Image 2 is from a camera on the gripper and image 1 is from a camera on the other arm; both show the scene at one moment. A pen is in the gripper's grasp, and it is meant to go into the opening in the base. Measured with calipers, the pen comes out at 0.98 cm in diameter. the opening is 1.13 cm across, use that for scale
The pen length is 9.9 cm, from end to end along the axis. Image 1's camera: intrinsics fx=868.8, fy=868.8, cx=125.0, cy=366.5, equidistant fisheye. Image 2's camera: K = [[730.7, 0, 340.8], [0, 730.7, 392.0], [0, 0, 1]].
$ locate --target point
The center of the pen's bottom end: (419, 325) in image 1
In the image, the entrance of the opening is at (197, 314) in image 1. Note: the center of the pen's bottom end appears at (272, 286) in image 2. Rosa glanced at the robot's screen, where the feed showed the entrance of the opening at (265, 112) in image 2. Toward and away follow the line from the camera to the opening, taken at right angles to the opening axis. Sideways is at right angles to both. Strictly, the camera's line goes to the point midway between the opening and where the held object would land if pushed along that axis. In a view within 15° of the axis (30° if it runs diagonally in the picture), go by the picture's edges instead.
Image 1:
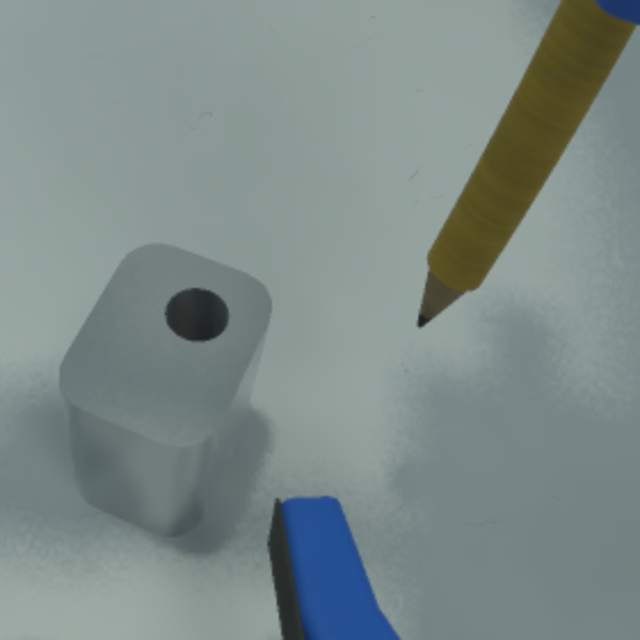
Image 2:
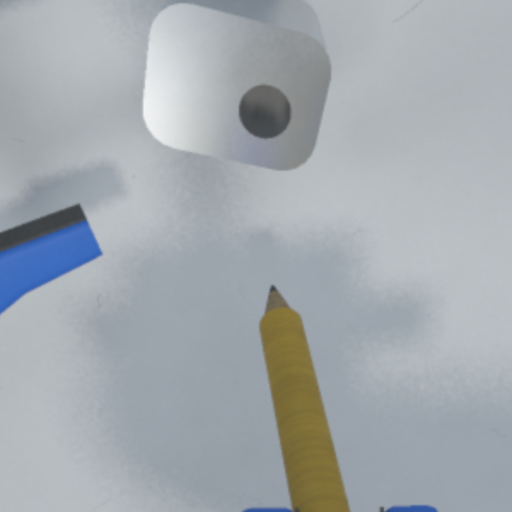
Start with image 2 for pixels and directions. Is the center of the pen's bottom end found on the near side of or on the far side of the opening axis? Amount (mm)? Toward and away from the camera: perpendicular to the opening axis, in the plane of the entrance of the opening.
Far side, 37.6 mm
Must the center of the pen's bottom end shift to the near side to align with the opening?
Yes
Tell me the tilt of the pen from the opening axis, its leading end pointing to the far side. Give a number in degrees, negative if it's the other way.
-6.6
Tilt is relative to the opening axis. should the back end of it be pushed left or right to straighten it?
left
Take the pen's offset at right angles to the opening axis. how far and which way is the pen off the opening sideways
1.8 mm right
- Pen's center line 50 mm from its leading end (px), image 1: (556, 92)
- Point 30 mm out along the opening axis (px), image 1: (209, 201)
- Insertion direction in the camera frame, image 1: [0.01, 0.50, 0.86]
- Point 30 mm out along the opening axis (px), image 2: (264, 159)
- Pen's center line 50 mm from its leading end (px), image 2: (305, 440)
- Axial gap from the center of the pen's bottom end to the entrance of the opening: 8.6 mm
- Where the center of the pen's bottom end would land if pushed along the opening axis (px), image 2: (272, 269)
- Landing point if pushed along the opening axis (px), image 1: (406, 352)
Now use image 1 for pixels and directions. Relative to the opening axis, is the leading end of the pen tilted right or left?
Left
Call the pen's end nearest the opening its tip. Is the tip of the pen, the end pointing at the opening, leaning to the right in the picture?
No
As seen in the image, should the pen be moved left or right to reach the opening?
Left
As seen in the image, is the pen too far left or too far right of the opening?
Too far right
